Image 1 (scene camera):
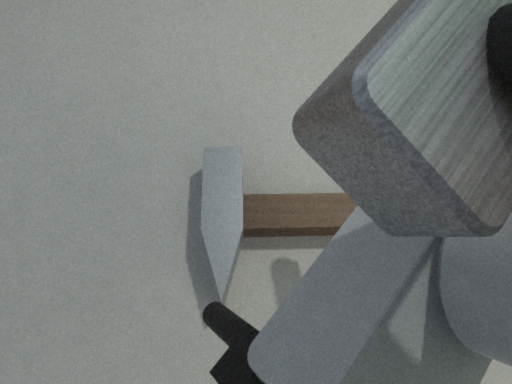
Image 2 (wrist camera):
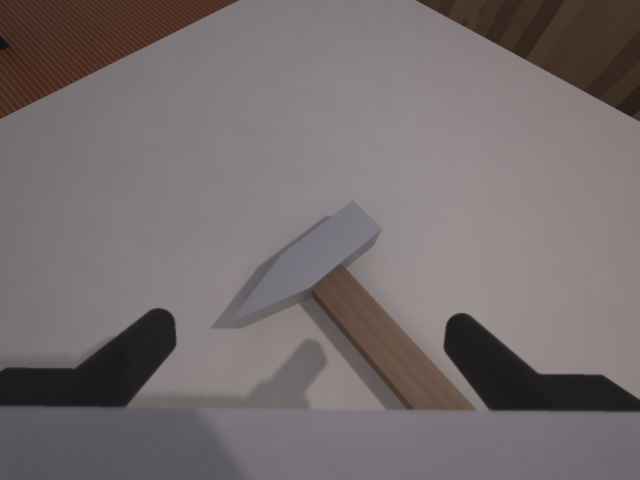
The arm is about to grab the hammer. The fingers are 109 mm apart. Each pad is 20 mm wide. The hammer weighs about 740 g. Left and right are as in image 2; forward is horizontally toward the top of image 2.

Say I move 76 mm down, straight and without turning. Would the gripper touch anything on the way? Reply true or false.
true

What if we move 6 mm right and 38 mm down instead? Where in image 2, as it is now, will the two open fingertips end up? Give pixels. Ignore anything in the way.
[219, 340] and [426, 343]

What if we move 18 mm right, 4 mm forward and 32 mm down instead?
[238, 331] and [451, 334]

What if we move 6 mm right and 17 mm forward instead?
[199, 290] and [452, 294]

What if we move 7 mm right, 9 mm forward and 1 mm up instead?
[196, 309] and [456, 313]
